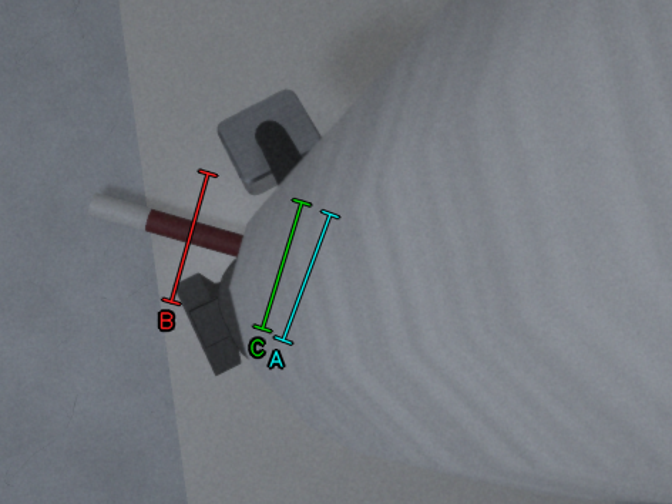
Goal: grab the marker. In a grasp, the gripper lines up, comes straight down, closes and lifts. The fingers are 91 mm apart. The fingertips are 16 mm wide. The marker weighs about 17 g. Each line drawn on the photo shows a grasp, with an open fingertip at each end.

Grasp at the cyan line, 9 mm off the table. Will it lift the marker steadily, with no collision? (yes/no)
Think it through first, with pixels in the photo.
Open fingertips: (283, 340) and (330, 214)
Way in: clear.
Between the pads: nothing. They close 7 mm to the side of it.
Answer: no
